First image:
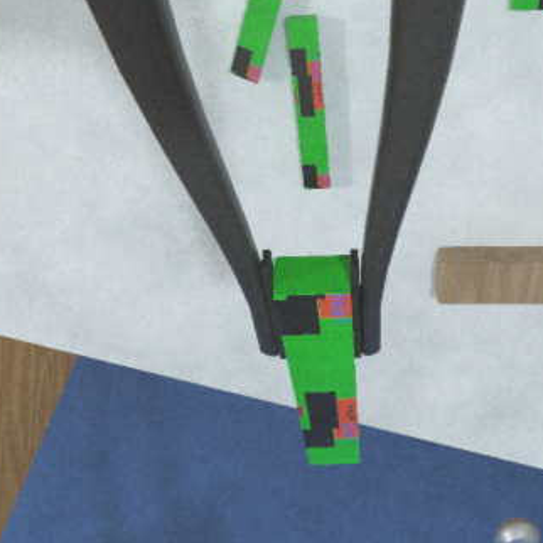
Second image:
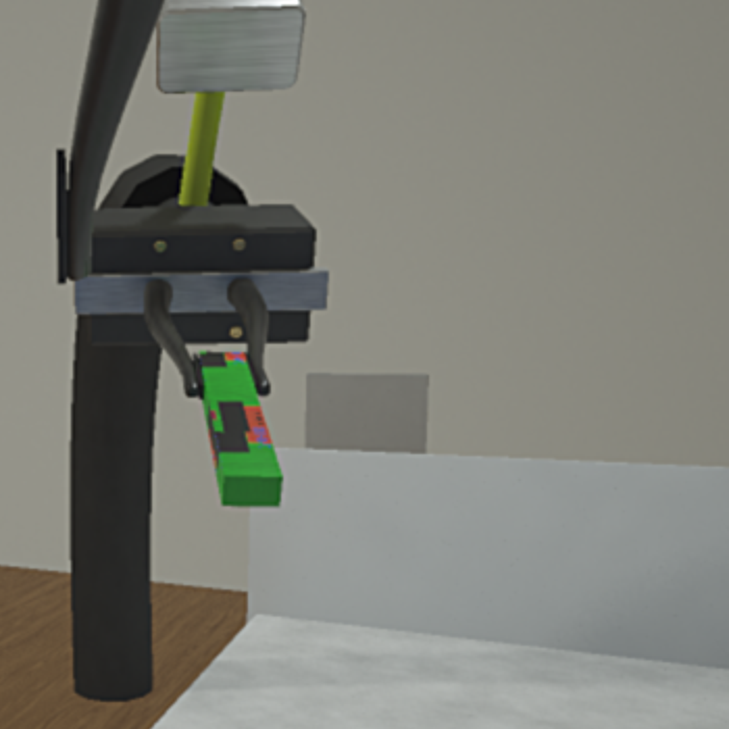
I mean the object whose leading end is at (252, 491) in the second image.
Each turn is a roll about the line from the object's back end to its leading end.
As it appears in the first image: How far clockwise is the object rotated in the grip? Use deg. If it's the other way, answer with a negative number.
-2

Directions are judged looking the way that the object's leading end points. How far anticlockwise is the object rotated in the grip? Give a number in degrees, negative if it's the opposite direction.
2

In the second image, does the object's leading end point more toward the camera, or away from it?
Toward

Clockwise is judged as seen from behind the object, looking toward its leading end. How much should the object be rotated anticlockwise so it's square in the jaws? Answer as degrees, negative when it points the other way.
-2
